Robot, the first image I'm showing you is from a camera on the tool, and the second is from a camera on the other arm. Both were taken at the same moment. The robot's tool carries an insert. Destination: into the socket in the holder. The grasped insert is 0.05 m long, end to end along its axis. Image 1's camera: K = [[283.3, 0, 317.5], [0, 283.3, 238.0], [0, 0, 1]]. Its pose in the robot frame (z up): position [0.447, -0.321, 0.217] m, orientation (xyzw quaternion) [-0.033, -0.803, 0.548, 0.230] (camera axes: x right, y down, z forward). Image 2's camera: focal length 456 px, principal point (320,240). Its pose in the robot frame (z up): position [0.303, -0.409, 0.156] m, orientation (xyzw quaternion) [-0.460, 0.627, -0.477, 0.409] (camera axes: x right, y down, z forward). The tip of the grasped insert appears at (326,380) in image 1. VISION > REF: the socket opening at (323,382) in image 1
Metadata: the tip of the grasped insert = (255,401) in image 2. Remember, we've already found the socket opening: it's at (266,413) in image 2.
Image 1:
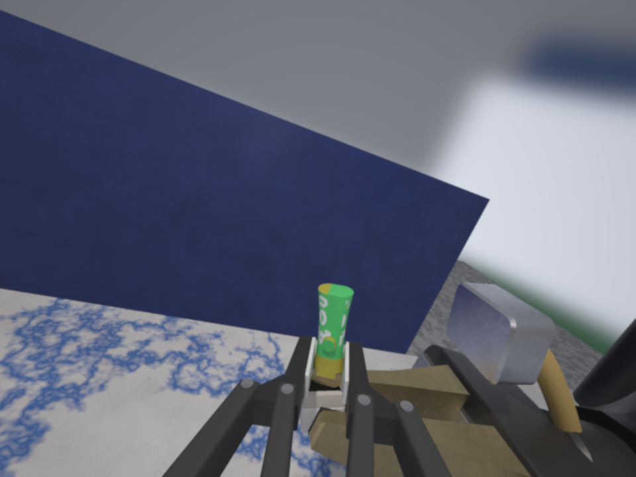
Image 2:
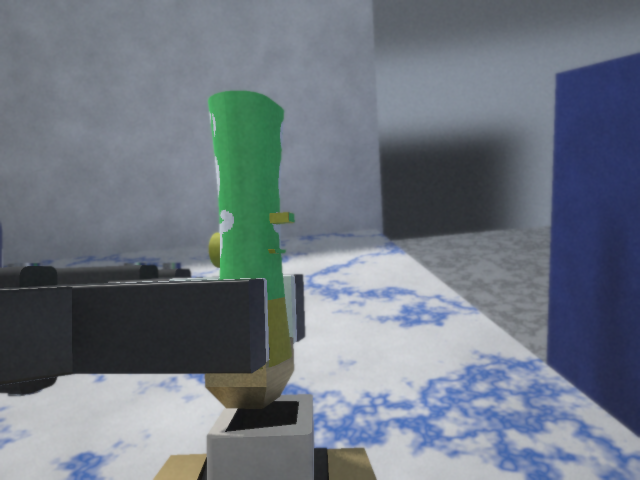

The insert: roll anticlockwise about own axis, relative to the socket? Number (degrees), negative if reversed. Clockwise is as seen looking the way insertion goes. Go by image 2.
-19.7

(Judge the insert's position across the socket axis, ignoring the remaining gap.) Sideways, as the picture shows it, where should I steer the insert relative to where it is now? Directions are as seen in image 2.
Further right

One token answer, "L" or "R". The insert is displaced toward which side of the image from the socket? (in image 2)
L

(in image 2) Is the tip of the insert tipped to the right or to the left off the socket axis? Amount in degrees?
0.0°

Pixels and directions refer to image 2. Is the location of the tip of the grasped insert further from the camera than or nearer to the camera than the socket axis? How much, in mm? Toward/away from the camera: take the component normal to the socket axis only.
1 mm nearer

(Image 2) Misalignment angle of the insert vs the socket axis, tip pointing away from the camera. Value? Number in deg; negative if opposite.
0.0
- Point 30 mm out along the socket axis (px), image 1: (328,330)
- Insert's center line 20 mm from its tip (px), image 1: (330,346)
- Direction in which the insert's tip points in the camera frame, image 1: [-0.07, 0.95, 0.30]
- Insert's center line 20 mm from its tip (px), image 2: (252,280)
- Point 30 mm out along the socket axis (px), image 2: (261,235)
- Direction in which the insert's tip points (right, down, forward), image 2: [0.04, 1.00, -0.05]
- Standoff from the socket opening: 2 mm
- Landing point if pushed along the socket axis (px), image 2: (256,415)
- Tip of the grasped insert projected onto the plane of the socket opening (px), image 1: (326,384)
